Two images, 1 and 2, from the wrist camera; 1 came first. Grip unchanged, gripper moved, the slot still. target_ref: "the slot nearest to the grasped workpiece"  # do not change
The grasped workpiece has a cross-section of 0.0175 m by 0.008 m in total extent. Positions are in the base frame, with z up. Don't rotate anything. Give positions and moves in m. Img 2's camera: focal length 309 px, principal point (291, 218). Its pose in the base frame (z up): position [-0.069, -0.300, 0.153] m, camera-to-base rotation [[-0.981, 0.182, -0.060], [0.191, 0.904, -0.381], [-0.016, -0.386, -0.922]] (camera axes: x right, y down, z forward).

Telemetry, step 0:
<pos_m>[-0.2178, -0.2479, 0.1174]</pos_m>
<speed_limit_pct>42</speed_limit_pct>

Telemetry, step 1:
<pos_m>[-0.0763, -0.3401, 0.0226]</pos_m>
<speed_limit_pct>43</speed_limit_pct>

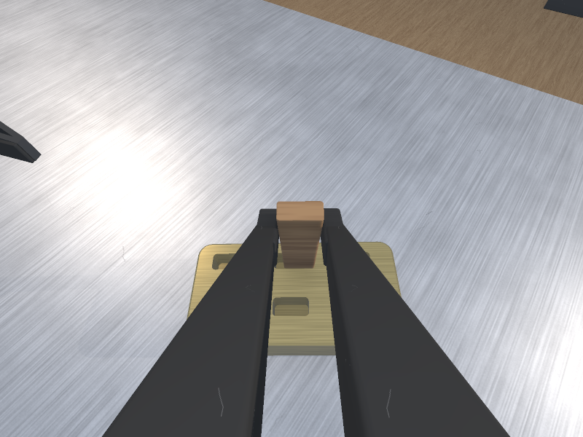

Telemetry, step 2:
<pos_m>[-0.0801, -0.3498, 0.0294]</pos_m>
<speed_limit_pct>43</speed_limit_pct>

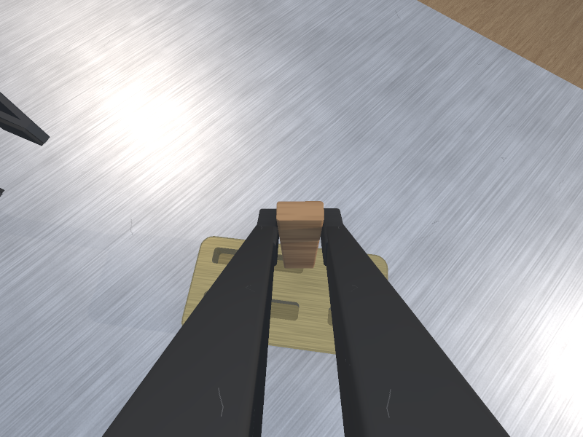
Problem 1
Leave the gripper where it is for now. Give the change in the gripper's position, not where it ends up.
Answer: [0.0000, 0.0000, 0.0000]
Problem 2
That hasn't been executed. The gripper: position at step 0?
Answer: [-0.2178, -0.2479, 0.1174]
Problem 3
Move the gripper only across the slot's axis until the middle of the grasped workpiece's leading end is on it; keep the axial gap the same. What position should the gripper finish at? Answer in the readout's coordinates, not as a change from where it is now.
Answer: [-0.0735, -0.3519, 0.0294]
